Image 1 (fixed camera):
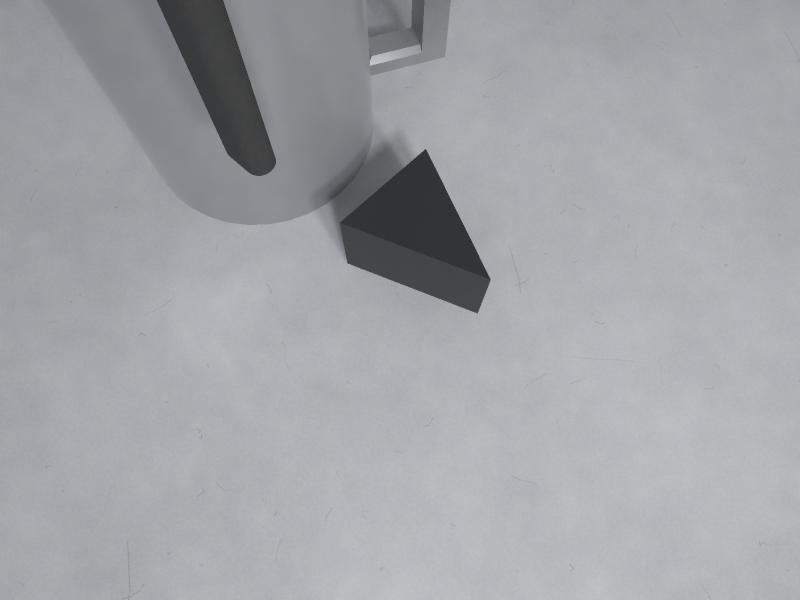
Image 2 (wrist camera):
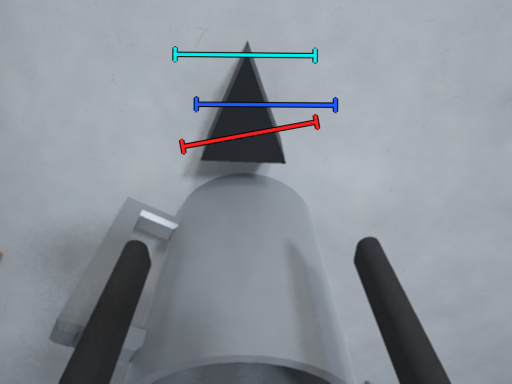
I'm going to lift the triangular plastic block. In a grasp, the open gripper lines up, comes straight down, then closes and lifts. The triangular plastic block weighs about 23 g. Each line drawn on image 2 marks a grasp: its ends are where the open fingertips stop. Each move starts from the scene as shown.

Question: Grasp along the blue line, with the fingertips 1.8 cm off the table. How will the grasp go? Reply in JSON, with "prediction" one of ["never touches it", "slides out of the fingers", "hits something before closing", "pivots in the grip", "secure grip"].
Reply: {"prediction": "secure grip"}

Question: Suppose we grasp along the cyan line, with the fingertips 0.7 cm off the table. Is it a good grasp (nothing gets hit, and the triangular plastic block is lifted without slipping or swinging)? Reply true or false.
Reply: true
